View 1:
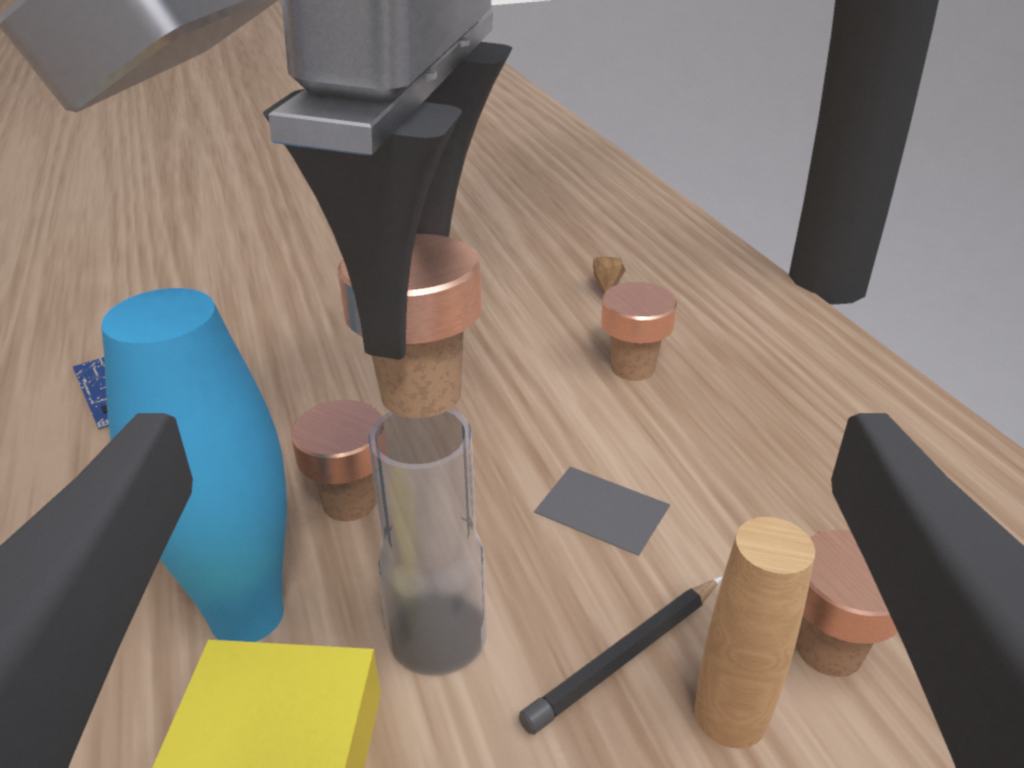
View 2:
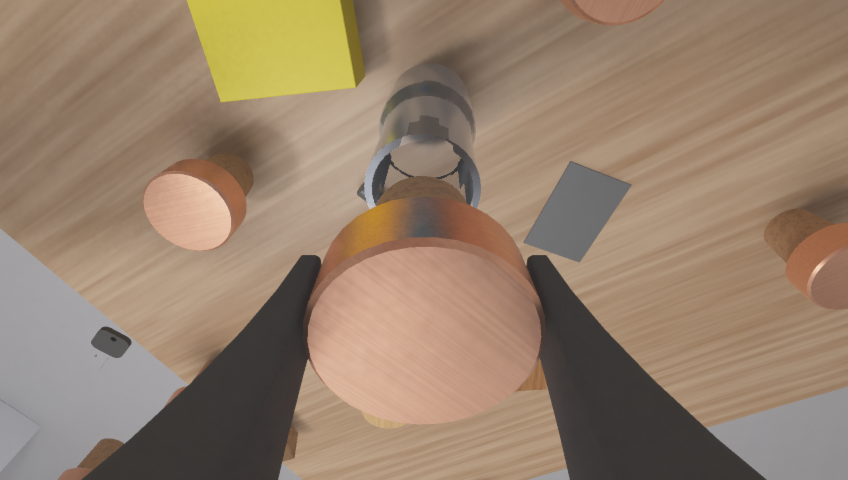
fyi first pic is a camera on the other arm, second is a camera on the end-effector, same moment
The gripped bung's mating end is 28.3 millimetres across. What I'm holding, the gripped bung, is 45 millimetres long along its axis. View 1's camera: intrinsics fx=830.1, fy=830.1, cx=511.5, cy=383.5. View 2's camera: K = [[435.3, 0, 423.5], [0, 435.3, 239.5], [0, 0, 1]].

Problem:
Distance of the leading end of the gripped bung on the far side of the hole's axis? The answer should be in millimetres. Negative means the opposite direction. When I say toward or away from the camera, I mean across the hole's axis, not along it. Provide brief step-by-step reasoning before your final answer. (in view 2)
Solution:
View 2: leading end at (422, 221), hole at (422, 191)
View 1: leading end at (421, 394), hole at (420, 434)
Let g be the gap along the axis, d the offset away from view 2's camera, and s the offset to the right in view 2
s ≈ 0.5 mm
In view 2 it looks 7.6 mm out along the axis: 0.41 g + 0.91 d = 7.6
In view 1 it looks 12.1 mm out along the axis: 0.78 g - 0.24 d + 0.58 s = 12.1
Solving: g = 15.6 mm, d = 1.3 mm
=> 1.3
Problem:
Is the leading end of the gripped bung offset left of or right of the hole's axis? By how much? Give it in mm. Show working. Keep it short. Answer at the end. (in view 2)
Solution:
Leading end at (422, 221), hole at (422, 191)
Gap along the axis ≈ 15.6 mm
Pushed straight in, it lands at (423, 195)
Its miss has a component of 1.8 px right
Scale that way ≈ 3.54 px/mm
Offset = 1.8 / 3.54 = 0.5 mm
=> 0.5 mm right
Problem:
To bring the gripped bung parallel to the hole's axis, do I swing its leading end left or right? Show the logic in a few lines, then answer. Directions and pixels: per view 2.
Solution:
Leading end at (422, 221)
30 mm back along its center line: (423, 291)
If it were straight, that would be at (416, 294)
The difference has a component of 6.5 px right
At about 5.18 px/mm, that's 6.5 / 5.18 = 1.3 mm
Its back end leans asin(1.3 / 30) = 2° that way, so its leading end points left
=> Right
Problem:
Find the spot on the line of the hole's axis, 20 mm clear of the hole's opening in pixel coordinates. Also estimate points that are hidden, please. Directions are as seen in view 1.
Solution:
(415, 383)
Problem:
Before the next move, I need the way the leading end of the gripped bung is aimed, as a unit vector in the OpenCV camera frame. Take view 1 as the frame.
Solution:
[0.02, 0.84, 0.55]
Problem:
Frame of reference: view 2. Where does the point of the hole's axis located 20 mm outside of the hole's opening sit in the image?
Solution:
(419, 225)
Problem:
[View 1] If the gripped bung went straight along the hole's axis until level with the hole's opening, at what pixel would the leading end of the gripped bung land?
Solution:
(424, 434)
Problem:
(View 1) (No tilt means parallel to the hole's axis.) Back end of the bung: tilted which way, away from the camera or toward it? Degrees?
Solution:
Away from the camera, 3°
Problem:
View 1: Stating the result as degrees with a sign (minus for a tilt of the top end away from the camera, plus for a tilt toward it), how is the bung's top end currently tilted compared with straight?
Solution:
-3°
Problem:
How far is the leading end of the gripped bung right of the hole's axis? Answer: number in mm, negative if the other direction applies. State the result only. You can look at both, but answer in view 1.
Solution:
1.5
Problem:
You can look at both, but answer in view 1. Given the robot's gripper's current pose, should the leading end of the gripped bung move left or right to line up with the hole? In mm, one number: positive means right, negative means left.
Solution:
-1.5
